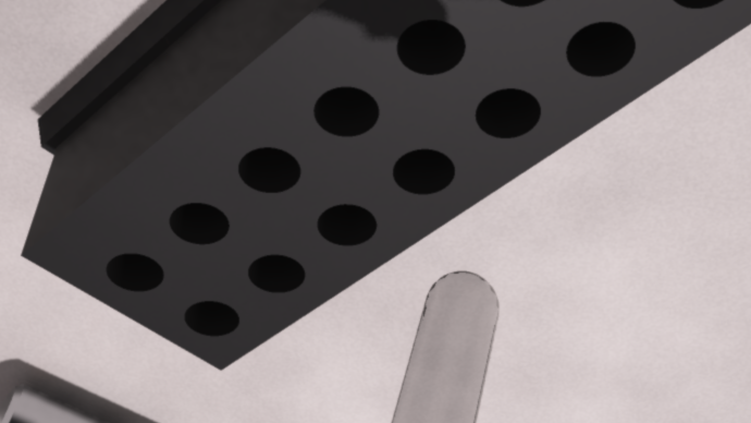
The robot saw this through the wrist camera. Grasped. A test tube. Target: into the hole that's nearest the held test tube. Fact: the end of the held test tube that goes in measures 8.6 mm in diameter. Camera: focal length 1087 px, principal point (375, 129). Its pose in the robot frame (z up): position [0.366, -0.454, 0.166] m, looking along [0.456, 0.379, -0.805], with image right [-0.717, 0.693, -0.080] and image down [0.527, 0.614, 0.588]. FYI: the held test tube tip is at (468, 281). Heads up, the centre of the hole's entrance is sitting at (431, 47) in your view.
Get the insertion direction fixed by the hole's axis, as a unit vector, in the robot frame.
[0.00, -0.12, -0.99]
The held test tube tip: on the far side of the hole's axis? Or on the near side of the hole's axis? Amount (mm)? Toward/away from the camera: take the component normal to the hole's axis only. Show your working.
Tip at (468, 281), hole at (431, 47)
Gap along the axis ≈ 41.9 mm
Pushed straight in, it lands at (450, 64)
Its miss has a component of 18.0 px to the far side
Scale that way ≈ 5.47 px/mm
Offset = 18.0 / 5.47 = 3.3 mm
Final answer: Far side, 3.3 mm
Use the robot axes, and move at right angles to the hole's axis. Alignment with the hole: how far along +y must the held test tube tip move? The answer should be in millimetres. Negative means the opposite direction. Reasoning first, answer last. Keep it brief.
Move right ≈ -2.6 mm, along [-0.78, 0.62, -0.07]
Move to the far side ≈ -3.3 mm, along [0.62, 0.78, -0.09]
y: -2.6 × 0.62 + -3.3 × 0.78 = -4.2 mm
Final answer: -4.2
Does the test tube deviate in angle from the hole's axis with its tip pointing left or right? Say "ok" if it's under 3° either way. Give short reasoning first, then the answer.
Tip at (468, 281)
10 mm back along its center line: (452, 348)
If it were straight, that would be at (474, 349)
The difference has a component of 22.1 px left
At about 9.01 px/mm, that's 22.1 / 9.01 = 2.5 mm
Its tail end leans asin(2.5 / 10) = 14° that way, so its tip points right
Final answer: Right
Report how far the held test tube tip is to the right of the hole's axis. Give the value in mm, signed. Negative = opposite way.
2.6
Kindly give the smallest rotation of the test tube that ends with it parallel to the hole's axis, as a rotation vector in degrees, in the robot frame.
[-9, -11, 1]
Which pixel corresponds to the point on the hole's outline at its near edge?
(428, 19)
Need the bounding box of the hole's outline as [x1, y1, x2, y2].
[396, 19, 465, 74]
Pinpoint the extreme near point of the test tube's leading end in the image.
(468, 269)
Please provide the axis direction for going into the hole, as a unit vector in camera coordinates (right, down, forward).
[0.00, -0.65, 0.76]
